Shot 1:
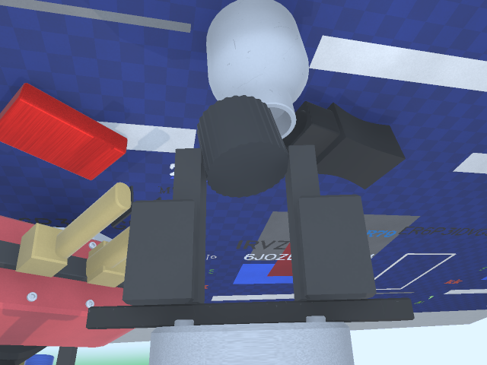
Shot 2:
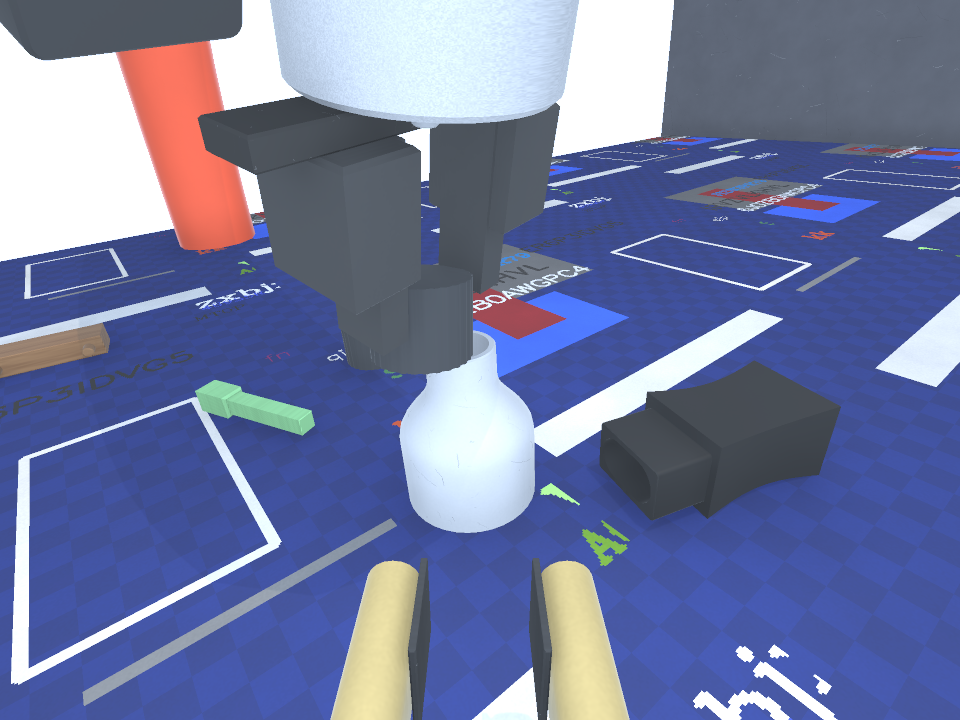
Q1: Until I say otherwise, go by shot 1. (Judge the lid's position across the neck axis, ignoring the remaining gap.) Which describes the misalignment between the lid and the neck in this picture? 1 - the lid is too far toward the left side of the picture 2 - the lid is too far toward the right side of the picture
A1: 1

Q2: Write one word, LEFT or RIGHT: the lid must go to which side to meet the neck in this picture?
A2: RIGHT

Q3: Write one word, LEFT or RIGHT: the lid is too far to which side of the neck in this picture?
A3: LEFT

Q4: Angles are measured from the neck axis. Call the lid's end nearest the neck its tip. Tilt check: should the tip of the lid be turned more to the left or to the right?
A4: right

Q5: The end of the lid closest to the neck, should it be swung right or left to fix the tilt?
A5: It should be swung right.

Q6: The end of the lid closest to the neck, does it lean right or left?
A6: It leans left.

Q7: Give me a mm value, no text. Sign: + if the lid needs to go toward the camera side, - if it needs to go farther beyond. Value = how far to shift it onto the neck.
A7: -4.1
